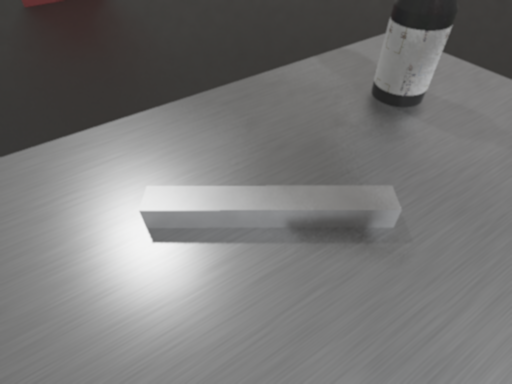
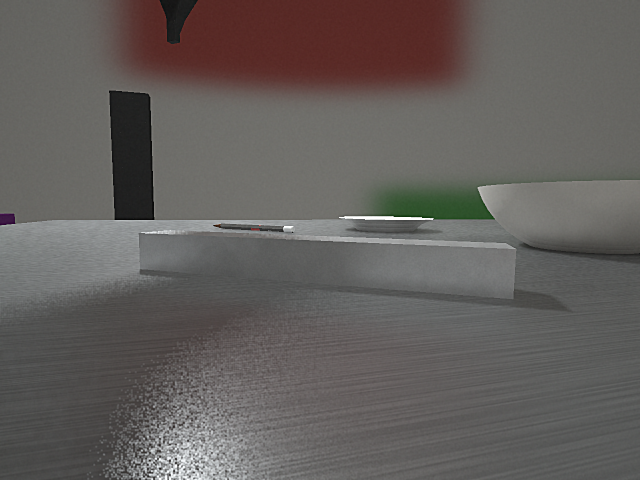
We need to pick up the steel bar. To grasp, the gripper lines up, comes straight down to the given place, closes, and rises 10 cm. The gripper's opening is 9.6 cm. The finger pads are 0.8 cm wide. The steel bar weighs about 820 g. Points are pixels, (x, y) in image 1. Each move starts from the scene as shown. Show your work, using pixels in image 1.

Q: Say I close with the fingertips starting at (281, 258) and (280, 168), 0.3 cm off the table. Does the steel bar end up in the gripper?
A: Way in: clear.
The fingers overlap it by 1.9 cm from their tips.
Width at the pads: 2.5 cm
Once gripped, the pads press on it head-on.
Weight: about 820 g
Center of mass: (268, 206), 1.0 cm horizontally from the middle of where it's gripped
The pads can hold that.
Answer: Yes

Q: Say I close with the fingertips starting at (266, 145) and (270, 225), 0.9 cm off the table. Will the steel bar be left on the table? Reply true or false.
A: Way in: clear.
The fingers overlap it by 1.2 cm from their tips.
Width at the pads: 2.5 cm
Once gripped, the pads press on it head-on.
Weight: about 820 g
Center of mass: (268, 206), 0.1 cm horizontally from the middle of where it's gripped
The pads can hold that.
Answer: false

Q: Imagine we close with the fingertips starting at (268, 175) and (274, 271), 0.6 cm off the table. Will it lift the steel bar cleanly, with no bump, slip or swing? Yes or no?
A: Way in: clear.
The fingers overlap it by 1.5 cm from their tips.
Width at the pads: 2.5 cm
Once gripped, the pads press on it head-on.
Weight: about 820 g
Center of mass: (268, 206), 0.1 cm horizontally from the middle of where it's gripped
The pads can hold that.
Answer: Yes
